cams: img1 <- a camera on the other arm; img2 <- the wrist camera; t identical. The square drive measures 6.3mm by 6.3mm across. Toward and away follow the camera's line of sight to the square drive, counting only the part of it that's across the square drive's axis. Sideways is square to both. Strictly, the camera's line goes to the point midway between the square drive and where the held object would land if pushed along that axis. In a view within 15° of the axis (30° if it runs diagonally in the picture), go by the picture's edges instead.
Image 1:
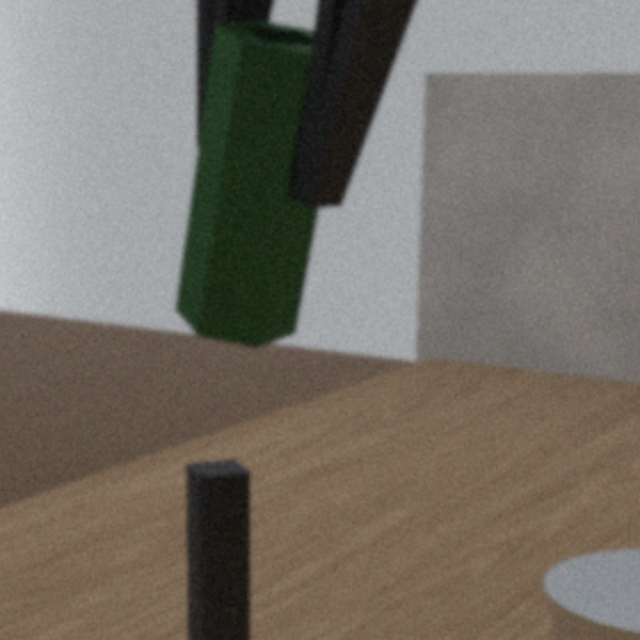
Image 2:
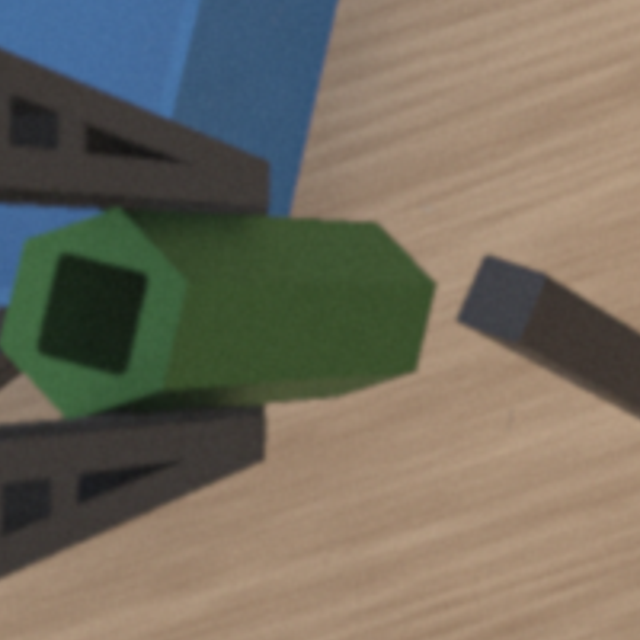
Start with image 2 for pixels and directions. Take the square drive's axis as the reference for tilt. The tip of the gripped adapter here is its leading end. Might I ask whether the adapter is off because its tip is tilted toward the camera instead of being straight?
No
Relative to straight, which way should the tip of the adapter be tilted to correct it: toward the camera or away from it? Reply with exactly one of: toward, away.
toward
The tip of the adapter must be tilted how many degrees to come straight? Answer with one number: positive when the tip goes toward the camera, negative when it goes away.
+7°
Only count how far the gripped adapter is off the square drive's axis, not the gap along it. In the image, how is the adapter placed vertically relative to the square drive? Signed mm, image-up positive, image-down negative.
-6.1 mm
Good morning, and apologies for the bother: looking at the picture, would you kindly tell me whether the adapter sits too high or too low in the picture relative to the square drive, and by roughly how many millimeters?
Too low, by 6.1 mm
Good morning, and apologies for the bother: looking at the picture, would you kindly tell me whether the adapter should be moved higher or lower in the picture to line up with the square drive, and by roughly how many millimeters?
Higher, by 6.1 mm
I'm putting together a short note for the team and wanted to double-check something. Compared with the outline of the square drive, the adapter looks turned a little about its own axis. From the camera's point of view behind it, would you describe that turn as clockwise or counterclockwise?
Counterclockwise
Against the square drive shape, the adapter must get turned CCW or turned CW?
CW
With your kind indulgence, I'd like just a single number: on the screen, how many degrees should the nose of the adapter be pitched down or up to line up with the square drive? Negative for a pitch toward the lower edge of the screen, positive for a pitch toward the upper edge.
-14°
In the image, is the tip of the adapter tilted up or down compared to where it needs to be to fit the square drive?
up
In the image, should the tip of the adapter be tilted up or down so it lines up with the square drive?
down
